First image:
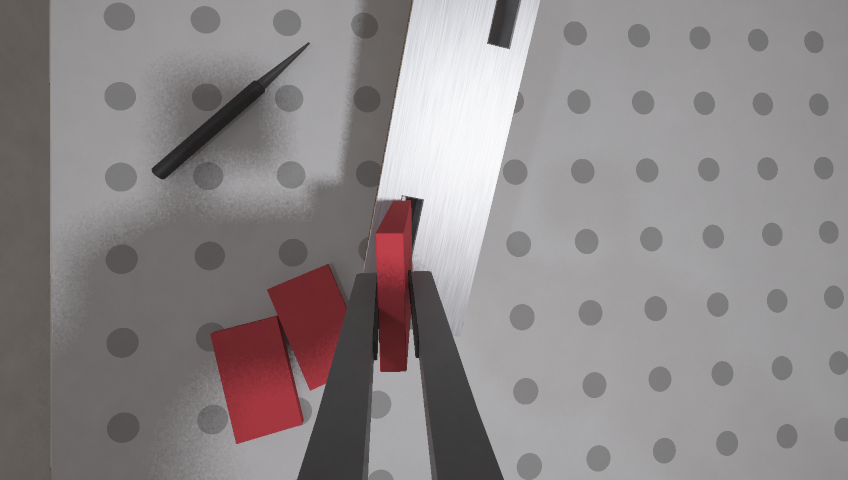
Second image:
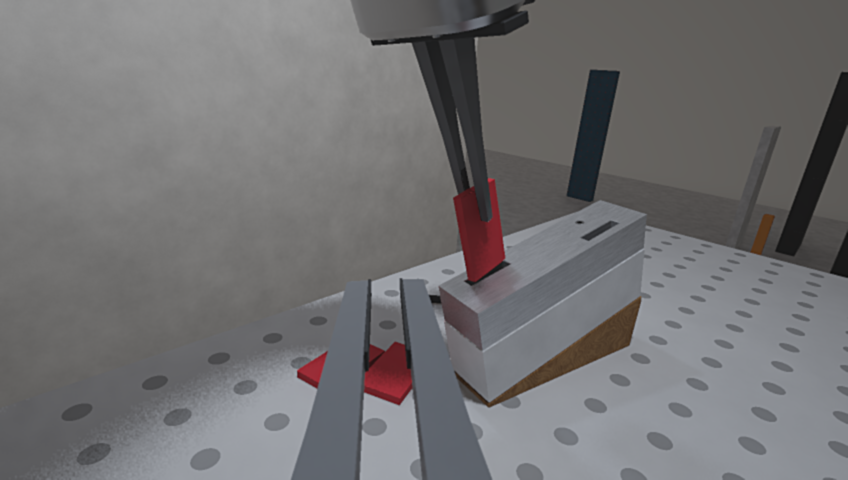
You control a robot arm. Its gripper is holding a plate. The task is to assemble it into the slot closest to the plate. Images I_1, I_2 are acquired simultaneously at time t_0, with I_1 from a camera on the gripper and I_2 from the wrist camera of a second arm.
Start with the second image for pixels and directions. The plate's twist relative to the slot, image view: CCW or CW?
CCW
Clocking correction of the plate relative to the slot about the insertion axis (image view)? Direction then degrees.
CW 12.3 deg
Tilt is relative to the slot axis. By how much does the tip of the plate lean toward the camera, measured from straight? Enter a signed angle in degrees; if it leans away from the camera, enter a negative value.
3.8°
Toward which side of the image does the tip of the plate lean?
Right
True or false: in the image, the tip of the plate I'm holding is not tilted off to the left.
True
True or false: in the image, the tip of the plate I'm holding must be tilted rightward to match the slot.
False
